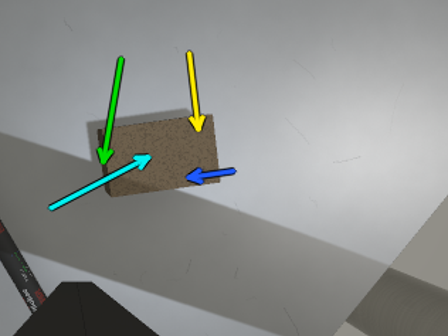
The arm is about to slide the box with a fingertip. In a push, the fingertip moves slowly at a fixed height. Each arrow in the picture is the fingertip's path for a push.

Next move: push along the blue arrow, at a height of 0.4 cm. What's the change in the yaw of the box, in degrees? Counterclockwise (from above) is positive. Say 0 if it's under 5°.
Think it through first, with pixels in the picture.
The push goes from [233, 171] to [189, 177].
In the picture, it goes mostly left.
The center of mass is at [155, 154]. Projected to the push's height, it's at [151, 153].
The push's line passes below the center of mass.
Pushing left, below the center of mass, turns it clockwise.
Answer: -18
